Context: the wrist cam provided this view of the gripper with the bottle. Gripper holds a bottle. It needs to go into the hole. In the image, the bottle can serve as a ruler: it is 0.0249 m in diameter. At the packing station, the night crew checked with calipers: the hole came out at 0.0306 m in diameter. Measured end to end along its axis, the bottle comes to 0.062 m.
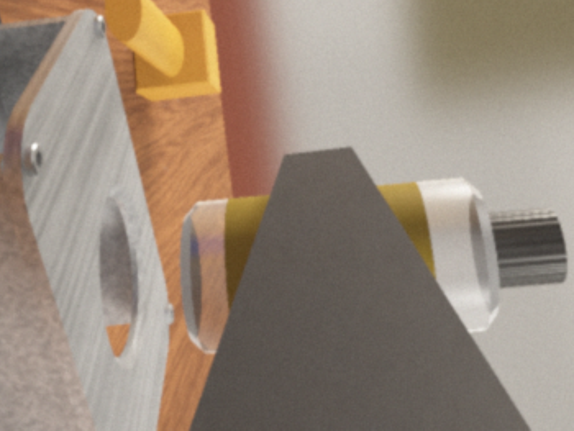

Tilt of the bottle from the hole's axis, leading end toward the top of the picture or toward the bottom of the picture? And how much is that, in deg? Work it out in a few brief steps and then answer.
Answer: Leading end at (191, 276)
50 mm back along its center line: (484, 251)
If it were straight, that would be at (483, 243)
The difference has a component of 7.9 px toward the bottom of the picture
At about 6.18 px/mm, that's 7.9 / 6.18 = 1.3 mm
Its rear end leans asin(1.3 / 50) = 1° that way, so its leading end points toward the top of the picture
So: up, 1°
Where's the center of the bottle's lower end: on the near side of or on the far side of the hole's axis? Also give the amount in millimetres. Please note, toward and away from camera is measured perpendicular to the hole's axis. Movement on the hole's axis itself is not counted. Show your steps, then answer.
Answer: Leading end at (191, 276), hole at (125, 273)
Gap along the axis ≈ 15.9 mm
Pushed straight in, it lands at (100, 286)
Its miss has a component of 25.7 px to the near side
Scale that way ≈ 1.49 px/mm
Offset = 25.7 / 1.49 = 17.2 mm
So: near side, 17.2 mm
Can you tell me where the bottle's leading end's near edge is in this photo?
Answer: (180, 278)
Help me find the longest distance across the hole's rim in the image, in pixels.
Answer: 164 px
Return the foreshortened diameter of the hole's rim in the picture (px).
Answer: 41 px
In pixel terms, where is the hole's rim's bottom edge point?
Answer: (129, 357)
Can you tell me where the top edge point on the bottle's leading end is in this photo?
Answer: (188, 214)
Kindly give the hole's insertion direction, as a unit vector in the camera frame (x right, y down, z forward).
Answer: [-0.99, 0.12, 0.04]
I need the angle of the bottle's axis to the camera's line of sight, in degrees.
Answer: 80°
